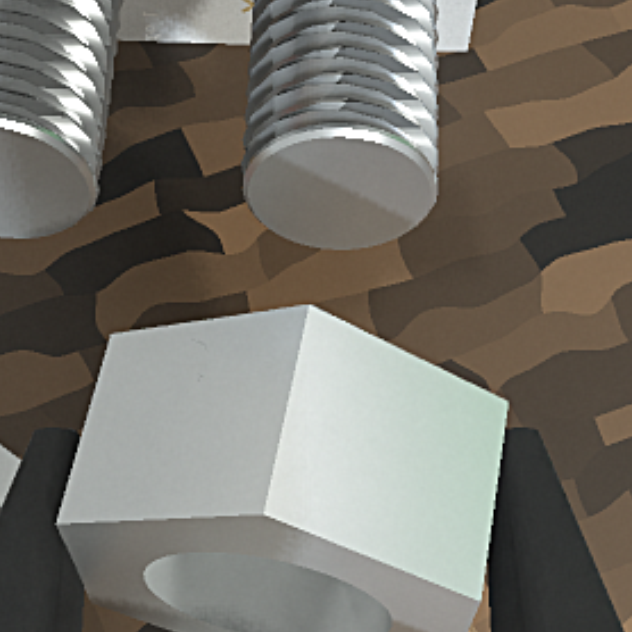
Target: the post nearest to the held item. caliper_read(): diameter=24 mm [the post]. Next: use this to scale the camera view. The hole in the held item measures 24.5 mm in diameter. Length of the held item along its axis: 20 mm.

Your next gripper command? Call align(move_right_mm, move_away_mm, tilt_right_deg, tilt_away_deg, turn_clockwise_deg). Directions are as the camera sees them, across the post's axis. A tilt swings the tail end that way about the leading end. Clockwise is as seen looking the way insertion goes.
align(2.8, 6.9, 9, 0, 0)
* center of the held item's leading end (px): [306, 418]
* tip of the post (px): [339, 197]
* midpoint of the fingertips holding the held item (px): [286, 448]
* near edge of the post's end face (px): [342, 136]
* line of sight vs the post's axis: 53.2 degrees
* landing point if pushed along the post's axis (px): [316, 159]
